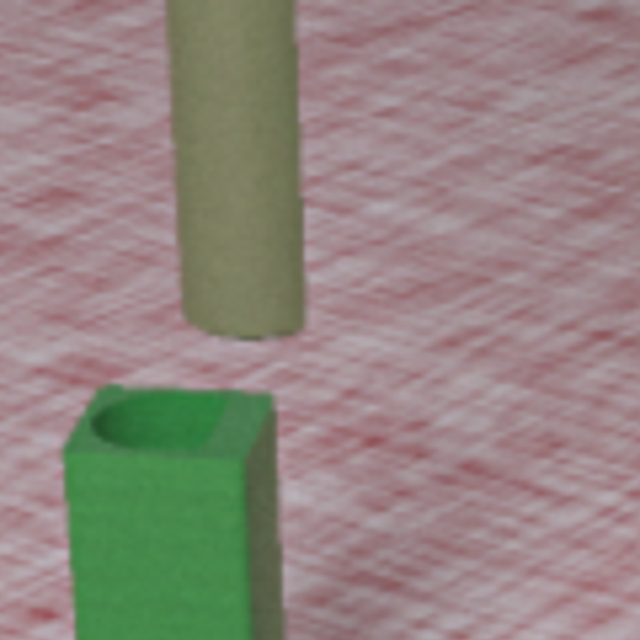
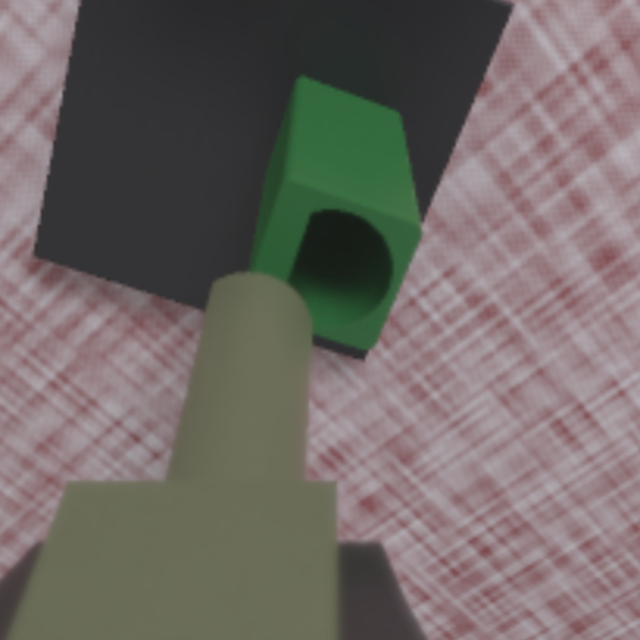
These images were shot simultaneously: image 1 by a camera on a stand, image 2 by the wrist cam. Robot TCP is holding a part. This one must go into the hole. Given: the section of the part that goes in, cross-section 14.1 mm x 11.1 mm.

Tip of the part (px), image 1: (255, 316)
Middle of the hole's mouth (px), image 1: (170, 421)
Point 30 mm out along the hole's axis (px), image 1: (152, 107)
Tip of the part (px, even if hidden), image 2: (251, 326)
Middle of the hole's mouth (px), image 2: (330, 270)
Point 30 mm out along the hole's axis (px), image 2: (329, 397)
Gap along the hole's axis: 8.4 mm
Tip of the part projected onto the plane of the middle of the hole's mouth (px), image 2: (256, 295)
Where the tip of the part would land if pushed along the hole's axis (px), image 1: (259, 401)

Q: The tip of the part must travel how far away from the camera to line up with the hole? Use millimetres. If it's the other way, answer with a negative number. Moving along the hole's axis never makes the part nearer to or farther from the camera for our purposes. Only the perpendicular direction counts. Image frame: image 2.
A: -4.3

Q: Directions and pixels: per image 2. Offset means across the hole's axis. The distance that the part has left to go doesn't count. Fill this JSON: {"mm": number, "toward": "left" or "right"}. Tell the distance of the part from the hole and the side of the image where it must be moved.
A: {"mm": 8.7, "toward": "right"}

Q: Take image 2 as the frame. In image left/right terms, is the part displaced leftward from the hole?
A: Yes

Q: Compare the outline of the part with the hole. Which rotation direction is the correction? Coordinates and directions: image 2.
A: Clockwise
